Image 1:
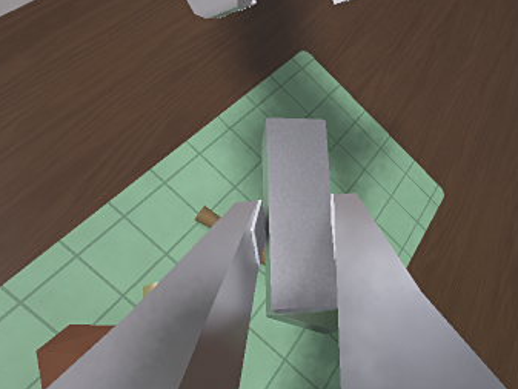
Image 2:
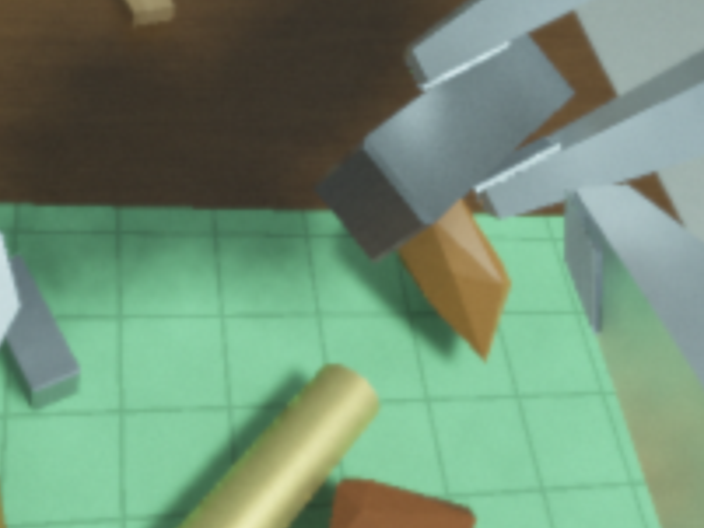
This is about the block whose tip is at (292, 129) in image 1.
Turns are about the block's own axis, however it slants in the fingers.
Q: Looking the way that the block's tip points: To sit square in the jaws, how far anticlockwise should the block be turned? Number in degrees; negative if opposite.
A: +15

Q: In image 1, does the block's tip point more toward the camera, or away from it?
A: away

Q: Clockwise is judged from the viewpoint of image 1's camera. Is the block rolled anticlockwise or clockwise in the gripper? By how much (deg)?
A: clockwise, 15°

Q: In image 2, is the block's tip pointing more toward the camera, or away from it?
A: toward
